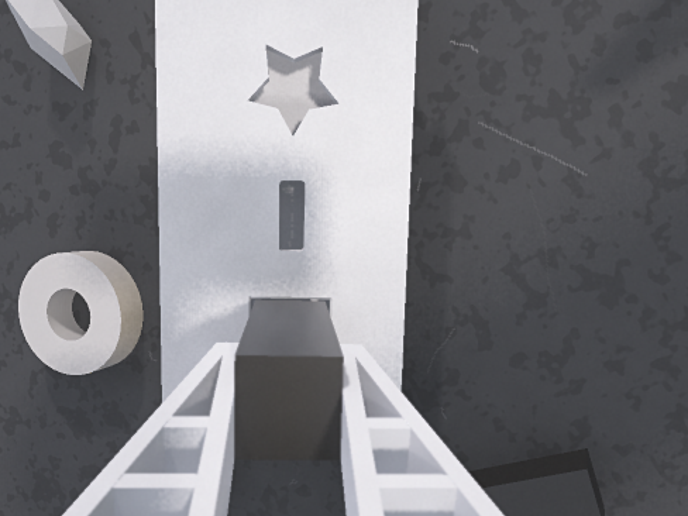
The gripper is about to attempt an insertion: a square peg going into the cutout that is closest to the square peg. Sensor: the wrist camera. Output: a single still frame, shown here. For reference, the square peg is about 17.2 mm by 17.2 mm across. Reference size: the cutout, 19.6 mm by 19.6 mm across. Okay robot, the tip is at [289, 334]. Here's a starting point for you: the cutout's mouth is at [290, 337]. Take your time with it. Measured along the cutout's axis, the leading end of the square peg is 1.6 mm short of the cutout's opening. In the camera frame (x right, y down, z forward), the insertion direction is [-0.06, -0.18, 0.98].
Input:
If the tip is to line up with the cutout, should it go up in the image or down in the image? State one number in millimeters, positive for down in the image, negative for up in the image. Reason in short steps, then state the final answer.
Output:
Tip at [289, 334], cutout at [290, 337]
Gap along the axis ≈ 1.6 mm
Pushed straight in, it lands at [289, 333]
Its miss has a component of 4.3 px up in the image
Scale that way ≈ 3.93 px/mm
Offset = 4.3 / 3.93 = 1.1 mm
=> 1.1
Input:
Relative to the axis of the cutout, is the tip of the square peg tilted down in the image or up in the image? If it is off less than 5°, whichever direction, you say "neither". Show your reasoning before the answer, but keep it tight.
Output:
Tip at [289, 334]
50 mm back along its center line: [289, 383]
If it were straight, that would be at [289, 384]
The difference has a component of 1.0 px up in the image
At about 5.35 px/mm, that's 1.0 / 5.35 = 0.2 mm
Its rear end leans asin(0.2 / 50) = 0° that way
=> neither
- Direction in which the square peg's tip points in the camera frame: [-0.06, -0.18, 0.98]
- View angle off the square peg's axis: 10°
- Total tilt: 0°
